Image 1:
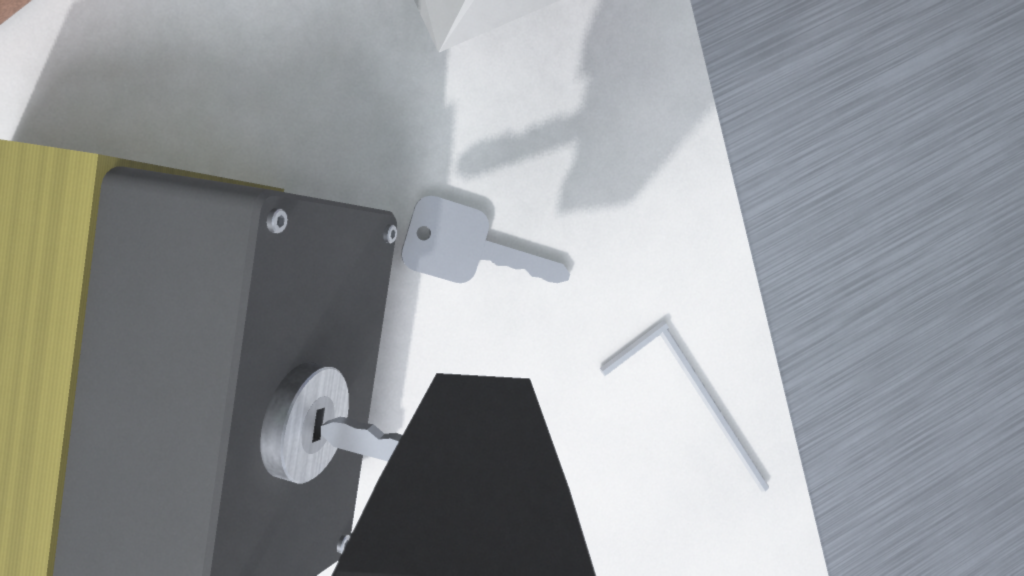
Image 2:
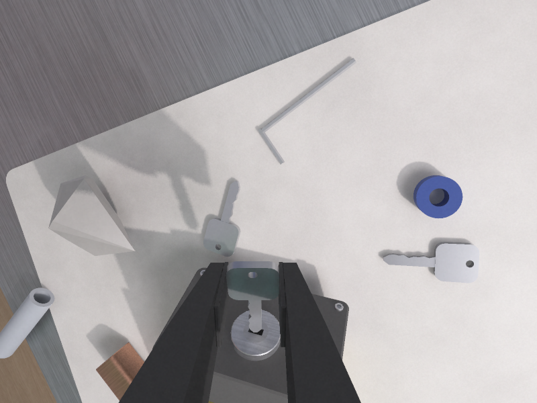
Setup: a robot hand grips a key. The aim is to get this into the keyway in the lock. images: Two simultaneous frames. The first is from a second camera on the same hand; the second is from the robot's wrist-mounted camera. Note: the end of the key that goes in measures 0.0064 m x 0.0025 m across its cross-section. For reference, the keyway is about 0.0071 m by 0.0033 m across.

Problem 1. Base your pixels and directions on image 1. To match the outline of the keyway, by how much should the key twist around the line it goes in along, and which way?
Clockwise, 16.6°.
